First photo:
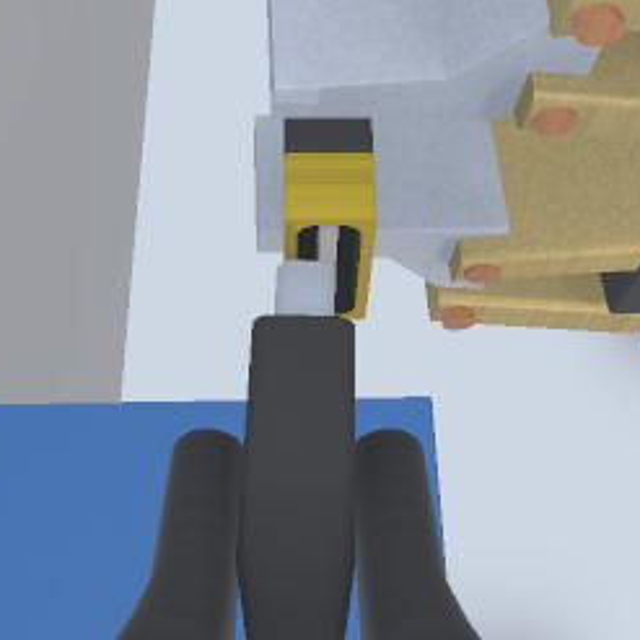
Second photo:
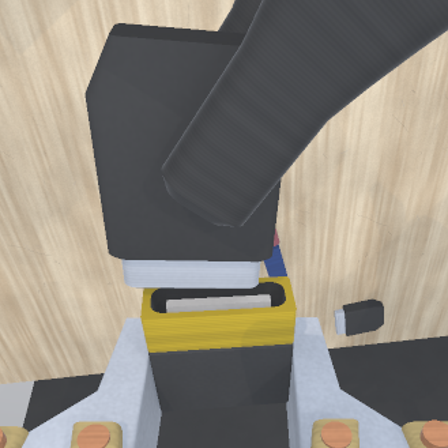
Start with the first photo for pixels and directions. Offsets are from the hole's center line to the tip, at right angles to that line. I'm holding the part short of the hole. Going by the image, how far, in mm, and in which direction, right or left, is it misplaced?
2.4 mm, left

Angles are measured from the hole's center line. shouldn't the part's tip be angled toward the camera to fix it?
yes

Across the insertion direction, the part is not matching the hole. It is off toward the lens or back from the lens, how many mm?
Back from the lens, 3.9 mm.

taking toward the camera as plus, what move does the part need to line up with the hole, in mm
+3.9 mm

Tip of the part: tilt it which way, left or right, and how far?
2° to the left

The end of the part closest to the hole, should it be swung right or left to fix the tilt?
It should be swung left.
